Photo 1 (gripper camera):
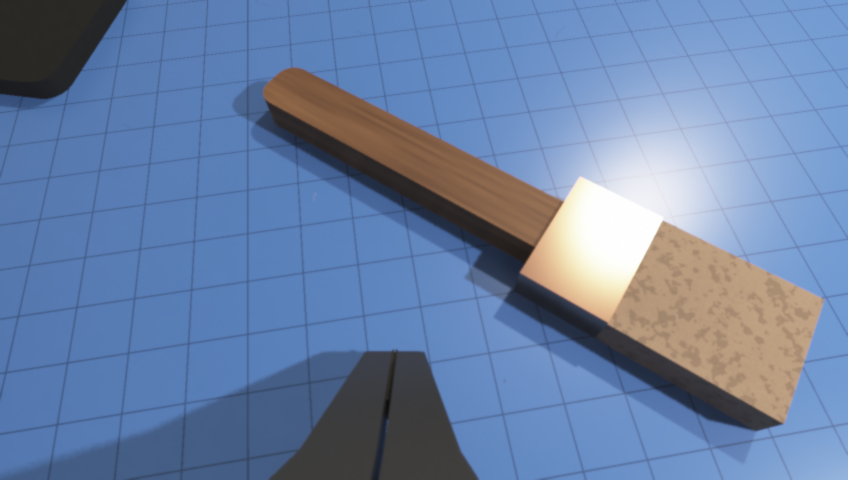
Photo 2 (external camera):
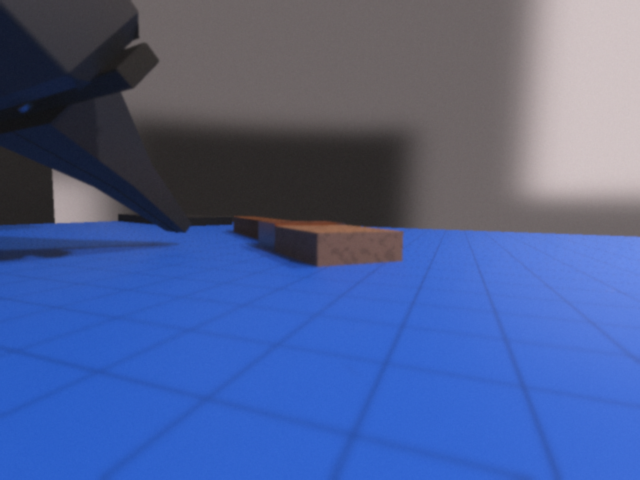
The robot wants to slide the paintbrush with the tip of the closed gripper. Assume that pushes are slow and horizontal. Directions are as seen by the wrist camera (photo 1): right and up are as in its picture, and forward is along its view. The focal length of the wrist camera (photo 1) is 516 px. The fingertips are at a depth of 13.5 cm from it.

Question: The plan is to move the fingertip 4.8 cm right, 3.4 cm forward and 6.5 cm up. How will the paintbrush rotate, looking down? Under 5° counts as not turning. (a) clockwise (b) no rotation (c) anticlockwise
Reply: a

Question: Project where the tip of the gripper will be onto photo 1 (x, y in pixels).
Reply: [548, 135]

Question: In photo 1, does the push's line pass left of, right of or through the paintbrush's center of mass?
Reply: Left of it
